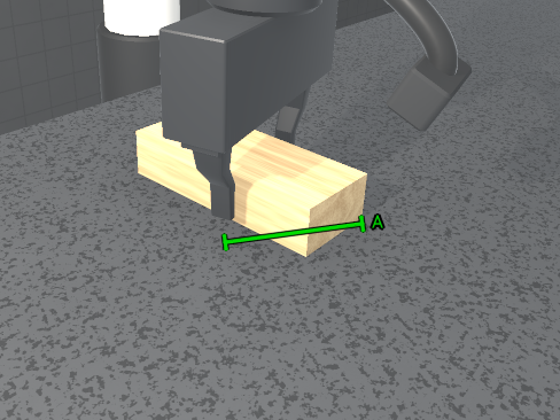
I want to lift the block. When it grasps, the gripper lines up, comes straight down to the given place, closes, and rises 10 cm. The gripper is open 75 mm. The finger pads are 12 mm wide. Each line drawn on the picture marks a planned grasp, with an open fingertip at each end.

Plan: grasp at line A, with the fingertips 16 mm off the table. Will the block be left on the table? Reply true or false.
true
